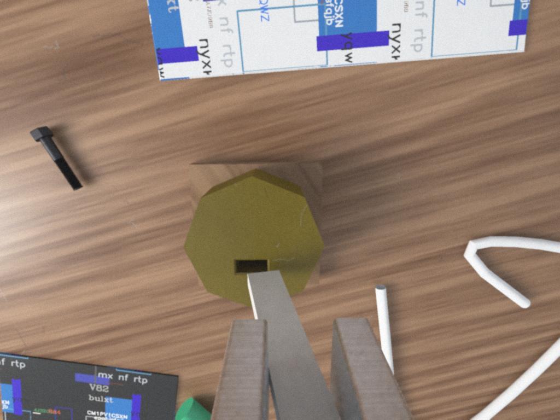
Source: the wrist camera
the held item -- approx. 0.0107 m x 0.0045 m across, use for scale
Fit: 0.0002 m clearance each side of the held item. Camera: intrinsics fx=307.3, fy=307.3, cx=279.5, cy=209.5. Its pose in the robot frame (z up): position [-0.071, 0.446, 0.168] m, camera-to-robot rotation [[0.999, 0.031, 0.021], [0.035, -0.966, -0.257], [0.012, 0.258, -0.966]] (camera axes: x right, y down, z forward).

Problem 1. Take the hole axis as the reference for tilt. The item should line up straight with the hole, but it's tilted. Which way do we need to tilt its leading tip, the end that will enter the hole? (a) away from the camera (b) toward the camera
a
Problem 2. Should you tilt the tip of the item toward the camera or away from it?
away
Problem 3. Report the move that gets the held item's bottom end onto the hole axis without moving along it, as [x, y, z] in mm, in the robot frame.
[-4.3, 1.5, 0.0]
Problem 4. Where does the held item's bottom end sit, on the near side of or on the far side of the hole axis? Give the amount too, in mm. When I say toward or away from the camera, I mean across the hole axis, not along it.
far side, 1.1 mm
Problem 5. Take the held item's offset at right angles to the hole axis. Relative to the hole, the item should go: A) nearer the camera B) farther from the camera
A
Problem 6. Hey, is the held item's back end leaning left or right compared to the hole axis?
right
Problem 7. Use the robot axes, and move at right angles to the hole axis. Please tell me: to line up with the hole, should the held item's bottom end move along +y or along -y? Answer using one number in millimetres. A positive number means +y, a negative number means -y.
1.5
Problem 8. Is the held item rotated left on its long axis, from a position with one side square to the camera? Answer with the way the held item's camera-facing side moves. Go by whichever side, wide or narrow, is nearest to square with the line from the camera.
no
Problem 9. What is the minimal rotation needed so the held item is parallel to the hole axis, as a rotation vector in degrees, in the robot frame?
[-4, -12, 0]
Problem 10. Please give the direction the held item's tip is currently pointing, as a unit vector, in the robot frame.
[-0.21, 0.07, -0.98]
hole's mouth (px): (251, 267)
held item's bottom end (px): (263, 277)
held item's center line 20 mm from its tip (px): (275, 314)
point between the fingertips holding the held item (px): (299, 360)
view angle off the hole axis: 26°
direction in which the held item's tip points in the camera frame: [-0.21, -0.33, 0.92]
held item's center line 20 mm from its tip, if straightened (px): (260, 311)
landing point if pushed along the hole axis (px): (263, 271)
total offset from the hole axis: 4.6 mm
